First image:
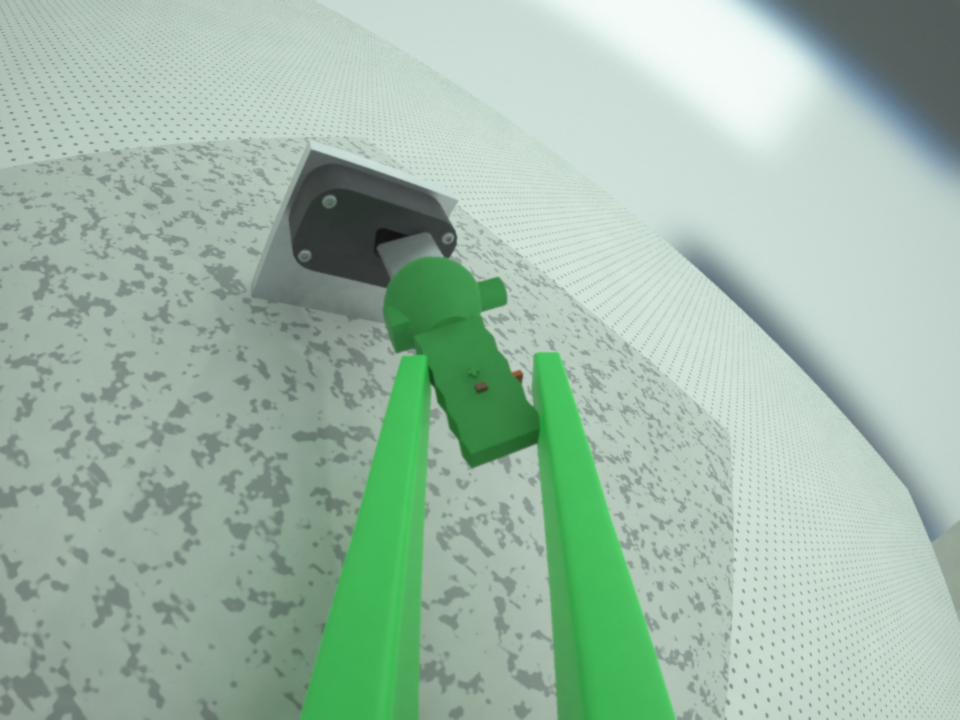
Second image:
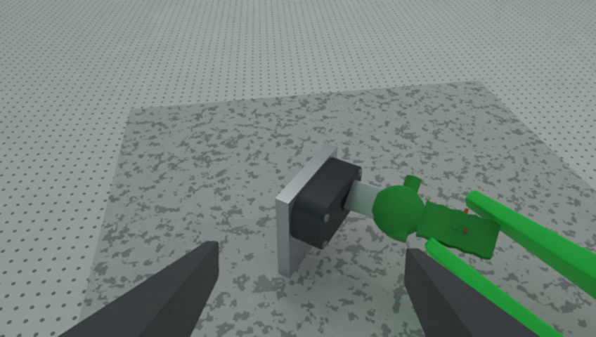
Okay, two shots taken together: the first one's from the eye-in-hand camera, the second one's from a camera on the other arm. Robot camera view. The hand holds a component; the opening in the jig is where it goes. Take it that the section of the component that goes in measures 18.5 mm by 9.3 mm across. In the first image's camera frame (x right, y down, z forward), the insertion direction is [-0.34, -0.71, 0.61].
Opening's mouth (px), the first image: (398, 248)
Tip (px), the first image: (404, 248)
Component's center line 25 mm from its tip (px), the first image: (428, 295)
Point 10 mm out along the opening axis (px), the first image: (405, 265)
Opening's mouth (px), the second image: (347, 197)
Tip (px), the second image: (349, 195)
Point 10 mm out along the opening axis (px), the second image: (363, 203)
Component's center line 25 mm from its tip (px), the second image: (390, 208)
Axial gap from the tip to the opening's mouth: 0.6 mm
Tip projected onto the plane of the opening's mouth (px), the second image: (348, 195)
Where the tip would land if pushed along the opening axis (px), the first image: (403, 247)
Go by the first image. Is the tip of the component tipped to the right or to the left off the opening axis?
Left
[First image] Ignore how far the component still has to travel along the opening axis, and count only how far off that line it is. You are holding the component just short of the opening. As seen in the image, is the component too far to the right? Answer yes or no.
Yes
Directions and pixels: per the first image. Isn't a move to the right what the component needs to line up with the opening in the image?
No
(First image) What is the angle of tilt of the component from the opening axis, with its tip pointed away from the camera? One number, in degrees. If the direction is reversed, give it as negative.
-3
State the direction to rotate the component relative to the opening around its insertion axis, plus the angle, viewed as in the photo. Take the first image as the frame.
clockwise, 34°
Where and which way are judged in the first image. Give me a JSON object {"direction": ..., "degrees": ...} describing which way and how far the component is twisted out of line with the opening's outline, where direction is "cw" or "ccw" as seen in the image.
{"direction": "ccw", "degrees": 34}
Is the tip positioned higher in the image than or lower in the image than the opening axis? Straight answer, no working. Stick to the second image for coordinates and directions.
Higher
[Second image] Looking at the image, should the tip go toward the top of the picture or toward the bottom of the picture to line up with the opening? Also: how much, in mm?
Down, 1.7 mm
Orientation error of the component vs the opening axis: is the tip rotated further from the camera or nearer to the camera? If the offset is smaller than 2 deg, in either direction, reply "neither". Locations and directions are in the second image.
Nearer
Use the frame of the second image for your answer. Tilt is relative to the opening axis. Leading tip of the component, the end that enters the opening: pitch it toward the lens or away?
Away
